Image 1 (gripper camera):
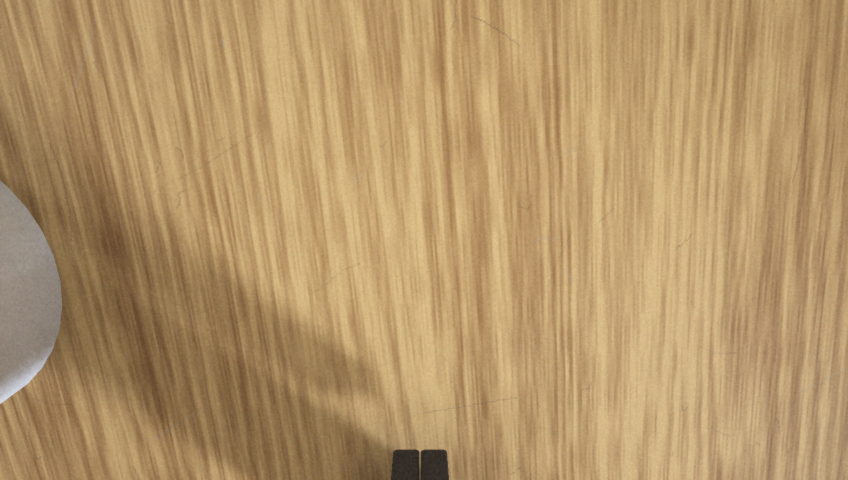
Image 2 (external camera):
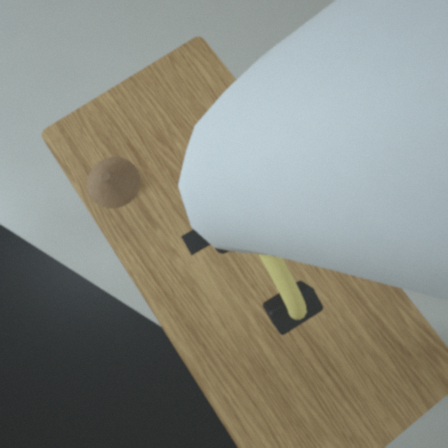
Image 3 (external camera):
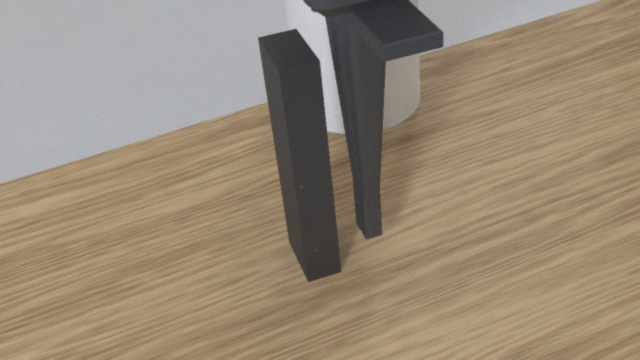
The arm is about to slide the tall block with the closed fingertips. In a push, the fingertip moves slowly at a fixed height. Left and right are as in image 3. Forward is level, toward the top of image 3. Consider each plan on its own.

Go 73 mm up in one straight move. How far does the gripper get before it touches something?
All the way

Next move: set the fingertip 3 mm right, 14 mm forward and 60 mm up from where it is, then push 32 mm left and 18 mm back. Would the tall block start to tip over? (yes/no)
yes

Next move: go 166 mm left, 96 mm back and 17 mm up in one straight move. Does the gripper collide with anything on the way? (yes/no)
yes
